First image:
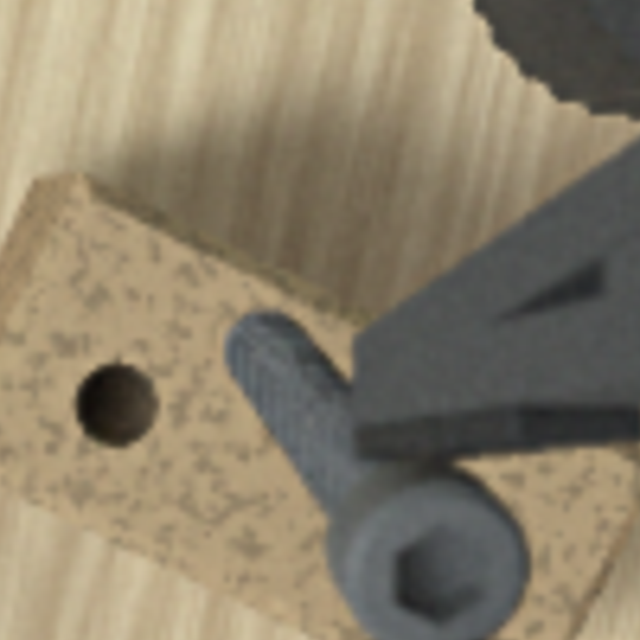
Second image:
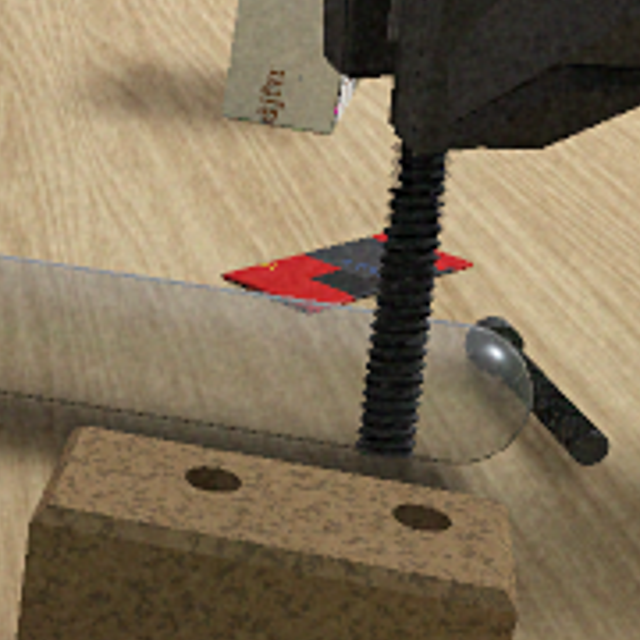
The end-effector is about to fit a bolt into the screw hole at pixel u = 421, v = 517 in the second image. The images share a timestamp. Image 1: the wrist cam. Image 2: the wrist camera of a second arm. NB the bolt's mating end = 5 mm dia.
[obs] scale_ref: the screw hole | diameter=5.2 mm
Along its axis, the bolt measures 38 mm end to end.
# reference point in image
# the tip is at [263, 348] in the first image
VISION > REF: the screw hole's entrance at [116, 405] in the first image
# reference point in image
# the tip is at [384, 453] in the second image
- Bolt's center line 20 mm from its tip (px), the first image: [343, 450]
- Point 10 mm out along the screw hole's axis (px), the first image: [144, 420]
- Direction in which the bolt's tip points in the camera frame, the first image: [0.00, -0.29, 0.96]
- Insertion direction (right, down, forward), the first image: [-0.02, -0.10, 0.99]
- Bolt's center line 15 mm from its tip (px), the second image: [407, 275]
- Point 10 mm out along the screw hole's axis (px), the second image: [443, 415]
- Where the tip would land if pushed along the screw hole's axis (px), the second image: [366, 541]
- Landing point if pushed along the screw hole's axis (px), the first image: [233, 340]
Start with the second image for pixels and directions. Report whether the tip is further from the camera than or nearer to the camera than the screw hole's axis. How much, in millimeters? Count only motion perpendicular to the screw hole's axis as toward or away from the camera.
7.0 mm nearer
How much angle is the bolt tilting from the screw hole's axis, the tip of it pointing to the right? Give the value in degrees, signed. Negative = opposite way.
4.3
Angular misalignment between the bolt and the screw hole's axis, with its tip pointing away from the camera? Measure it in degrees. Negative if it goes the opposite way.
-10.1
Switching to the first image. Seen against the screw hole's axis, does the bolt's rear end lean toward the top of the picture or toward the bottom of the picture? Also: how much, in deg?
10.9° down
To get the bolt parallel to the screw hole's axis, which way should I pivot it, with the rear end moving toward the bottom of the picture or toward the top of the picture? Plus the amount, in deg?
10.9° up
